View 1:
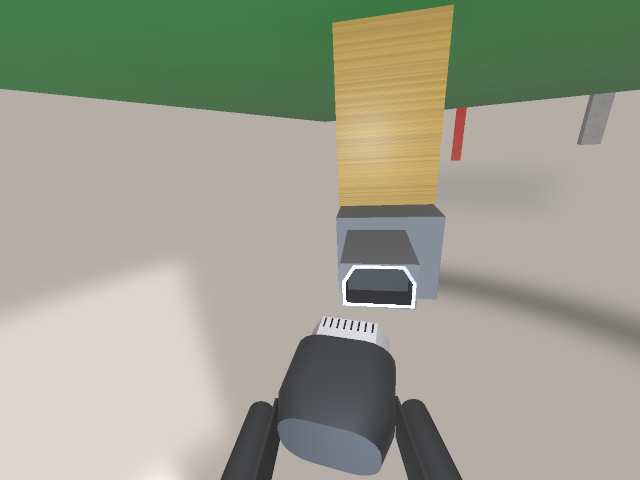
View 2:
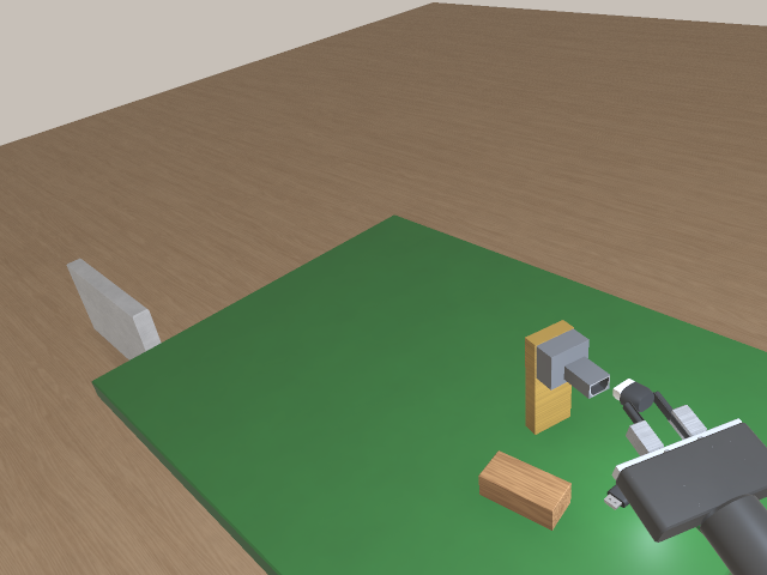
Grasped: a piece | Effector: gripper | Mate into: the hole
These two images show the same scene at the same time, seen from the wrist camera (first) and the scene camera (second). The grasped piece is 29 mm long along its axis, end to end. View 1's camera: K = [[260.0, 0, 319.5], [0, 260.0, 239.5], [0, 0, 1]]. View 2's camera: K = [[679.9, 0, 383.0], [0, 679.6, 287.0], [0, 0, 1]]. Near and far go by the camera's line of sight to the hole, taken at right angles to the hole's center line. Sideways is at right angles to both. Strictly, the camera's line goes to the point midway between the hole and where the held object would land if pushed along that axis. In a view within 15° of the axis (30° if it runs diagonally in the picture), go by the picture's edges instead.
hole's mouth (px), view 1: (378, 286)
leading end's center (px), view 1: (350, 336)
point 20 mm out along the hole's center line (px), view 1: (381, 325)
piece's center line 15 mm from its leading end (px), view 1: (340, 383)
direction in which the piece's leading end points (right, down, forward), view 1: [0.26, -0.45, 0.85]
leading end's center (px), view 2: (620, 389)
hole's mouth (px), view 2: (599, 386)
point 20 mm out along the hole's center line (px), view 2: (614, 398)
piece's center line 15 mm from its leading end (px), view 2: (634, 395)
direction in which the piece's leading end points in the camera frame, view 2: [-0.54, -0.30, 0.78]
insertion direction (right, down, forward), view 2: [-0.47, -0.43, 0.77]
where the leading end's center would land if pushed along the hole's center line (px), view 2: (606, 378)
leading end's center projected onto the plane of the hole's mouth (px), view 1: (353, 300)
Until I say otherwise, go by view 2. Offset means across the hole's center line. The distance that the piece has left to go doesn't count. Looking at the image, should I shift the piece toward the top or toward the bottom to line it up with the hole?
Shift it toward the bottom of the image.
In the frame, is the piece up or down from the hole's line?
It's up from the line in the frame.
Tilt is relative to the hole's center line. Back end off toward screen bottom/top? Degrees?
Toward screen top, 8°
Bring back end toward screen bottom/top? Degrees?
Toward screen bottom, 8°
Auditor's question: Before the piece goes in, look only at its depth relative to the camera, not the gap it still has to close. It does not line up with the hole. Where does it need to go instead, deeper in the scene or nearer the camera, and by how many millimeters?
Nearer the camera, 1 mm
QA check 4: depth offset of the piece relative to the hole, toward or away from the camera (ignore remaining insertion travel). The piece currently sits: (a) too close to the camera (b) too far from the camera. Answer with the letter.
b
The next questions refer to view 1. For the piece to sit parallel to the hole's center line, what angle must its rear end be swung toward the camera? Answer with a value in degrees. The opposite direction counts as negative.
6
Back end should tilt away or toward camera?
toward
